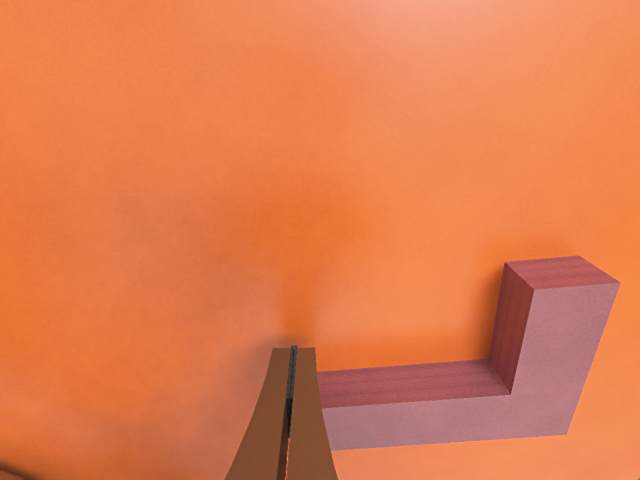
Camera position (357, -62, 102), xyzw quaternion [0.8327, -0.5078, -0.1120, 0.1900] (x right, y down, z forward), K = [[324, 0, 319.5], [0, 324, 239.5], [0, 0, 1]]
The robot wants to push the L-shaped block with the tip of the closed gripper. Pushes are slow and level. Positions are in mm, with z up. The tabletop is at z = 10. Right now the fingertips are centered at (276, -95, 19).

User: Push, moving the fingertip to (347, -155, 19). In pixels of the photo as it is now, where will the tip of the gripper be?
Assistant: (576, 274)

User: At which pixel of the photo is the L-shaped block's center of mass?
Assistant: (462, 381)

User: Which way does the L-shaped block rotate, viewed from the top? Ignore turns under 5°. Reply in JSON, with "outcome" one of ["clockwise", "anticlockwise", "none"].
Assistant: {"outcome": "clockwise"}
